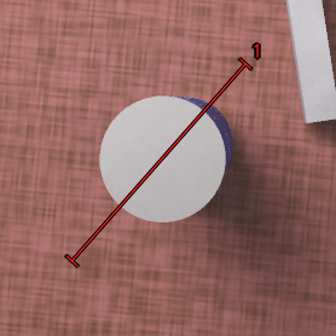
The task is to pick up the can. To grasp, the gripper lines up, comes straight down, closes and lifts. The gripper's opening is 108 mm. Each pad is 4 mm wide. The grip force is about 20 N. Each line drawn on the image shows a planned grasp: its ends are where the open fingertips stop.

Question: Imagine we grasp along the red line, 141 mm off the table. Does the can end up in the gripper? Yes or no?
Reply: No
